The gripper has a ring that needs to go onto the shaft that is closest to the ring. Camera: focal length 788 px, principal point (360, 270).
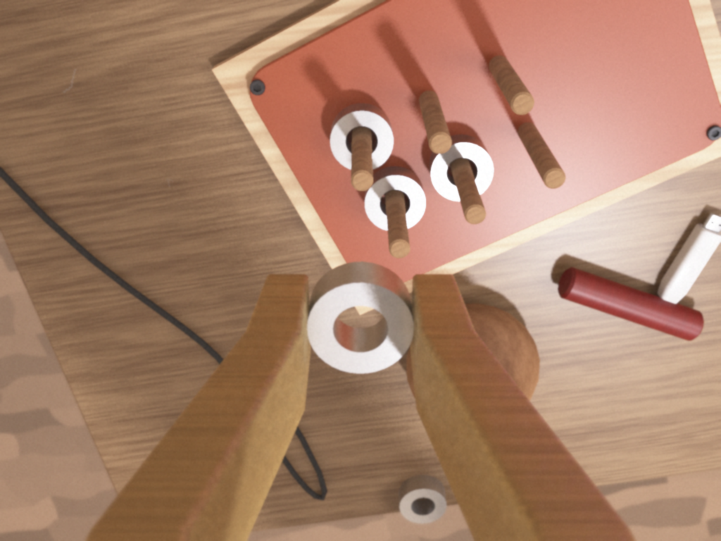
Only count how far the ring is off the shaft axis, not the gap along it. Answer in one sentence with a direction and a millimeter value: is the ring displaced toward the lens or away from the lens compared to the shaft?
It is displaced 3.6 mm toward the lens.
